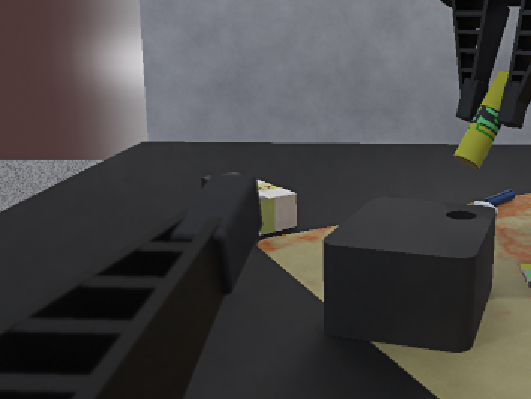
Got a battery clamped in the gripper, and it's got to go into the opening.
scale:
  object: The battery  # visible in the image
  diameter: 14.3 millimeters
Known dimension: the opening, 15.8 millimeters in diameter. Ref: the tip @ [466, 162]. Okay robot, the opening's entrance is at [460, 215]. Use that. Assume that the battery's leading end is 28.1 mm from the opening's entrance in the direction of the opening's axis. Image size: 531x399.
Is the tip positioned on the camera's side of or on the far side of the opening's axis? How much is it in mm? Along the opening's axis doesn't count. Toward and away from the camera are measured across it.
Hard to tell from this view: somewhere between 10.0 mm to the camera's side and 2.0 mm to the far side. A closer look or another angle would help.
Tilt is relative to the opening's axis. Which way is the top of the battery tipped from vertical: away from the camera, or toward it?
away
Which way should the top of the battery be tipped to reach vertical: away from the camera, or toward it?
toward
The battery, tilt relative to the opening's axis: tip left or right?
left
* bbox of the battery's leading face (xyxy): [453, 155, 478, 169]
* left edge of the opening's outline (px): [445, 214]
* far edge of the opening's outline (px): [461, 211]
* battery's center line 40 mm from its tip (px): [501, 94]
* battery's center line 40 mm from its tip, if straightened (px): [469, 81]
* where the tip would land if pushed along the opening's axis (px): [463, 217]
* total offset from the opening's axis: 3.2 mm
